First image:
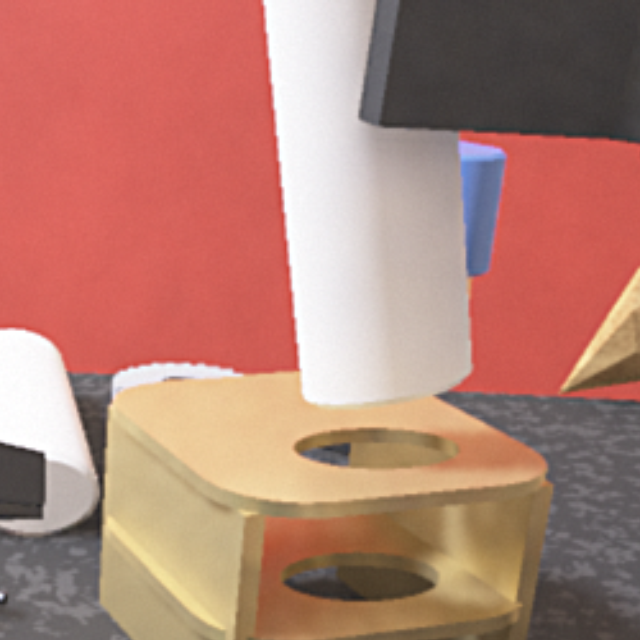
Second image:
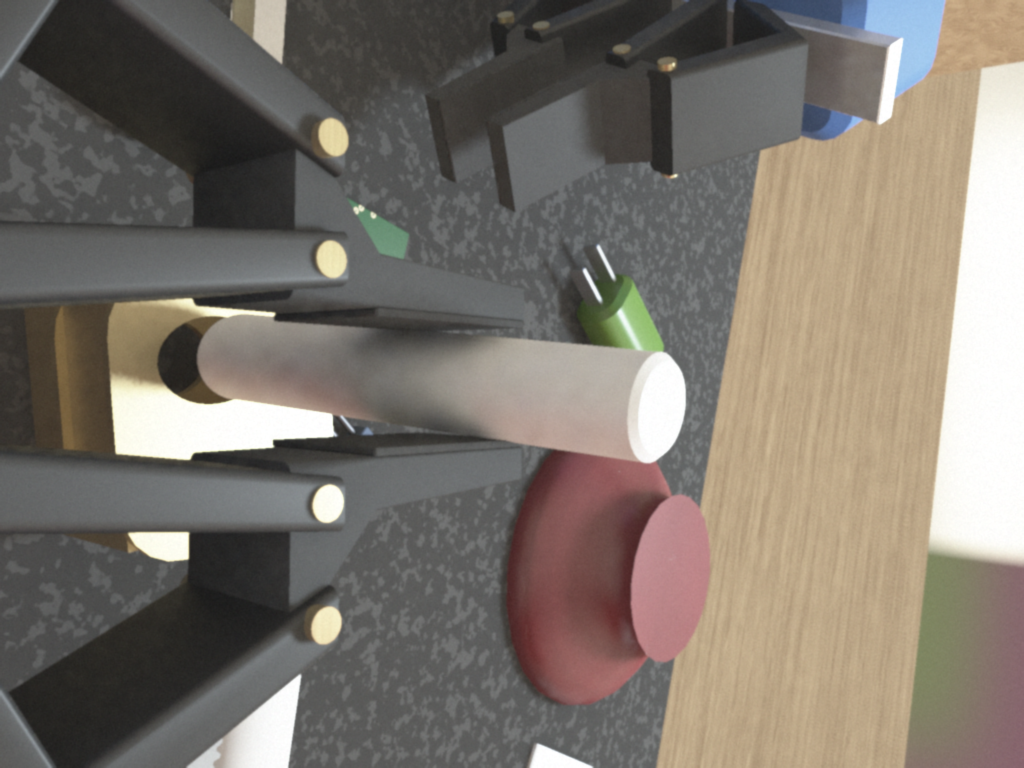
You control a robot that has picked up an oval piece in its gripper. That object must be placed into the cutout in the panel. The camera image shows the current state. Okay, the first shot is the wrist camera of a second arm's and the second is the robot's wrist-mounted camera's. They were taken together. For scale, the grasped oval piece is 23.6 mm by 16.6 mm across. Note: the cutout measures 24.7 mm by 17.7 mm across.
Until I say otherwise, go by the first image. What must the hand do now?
Swing the oval piece's tail end 11.0° right, pivoting on its tip. Twist it 6.0° counterclockwise, as seen from its tail end. Shift the oval piece 0.5 mm left and 0.7 mm farther from the camera. Then guide it straight in.
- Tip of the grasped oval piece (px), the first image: (388, 389)
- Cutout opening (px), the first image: (376, 447)
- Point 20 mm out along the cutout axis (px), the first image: (394, 307)
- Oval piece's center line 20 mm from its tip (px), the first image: (377, 244)
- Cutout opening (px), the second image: (214, 360)
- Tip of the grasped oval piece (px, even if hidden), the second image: (240, 356)
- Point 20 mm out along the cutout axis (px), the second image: (278, 361)
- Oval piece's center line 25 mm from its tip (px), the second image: (344, 369)
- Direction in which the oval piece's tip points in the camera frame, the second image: [-0.88, -0.11, 0.46]
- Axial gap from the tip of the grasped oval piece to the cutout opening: 8.7 mm
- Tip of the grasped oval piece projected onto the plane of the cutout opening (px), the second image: (213, 355)
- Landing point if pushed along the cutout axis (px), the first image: (380, 449)
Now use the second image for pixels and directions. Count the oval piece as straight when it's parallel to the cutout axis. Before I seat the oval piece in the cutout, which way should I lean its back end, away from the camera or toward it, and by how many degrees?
Toward the camera, by 10.2 degrees.
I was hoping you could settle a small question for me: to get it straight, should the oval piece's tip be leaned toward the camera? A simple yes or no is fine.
No
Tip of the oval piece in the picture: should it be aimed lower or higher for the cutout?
lower
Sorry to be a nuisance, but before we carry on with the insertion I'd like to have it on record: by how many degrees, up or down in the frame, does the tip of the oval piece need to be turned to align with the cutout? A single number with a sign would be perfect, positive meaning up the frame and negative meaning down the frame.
-4.2°
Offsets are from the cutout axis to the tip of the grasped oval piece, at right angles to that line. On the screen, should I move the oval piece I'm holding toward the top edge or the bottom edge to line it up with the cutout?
bottom
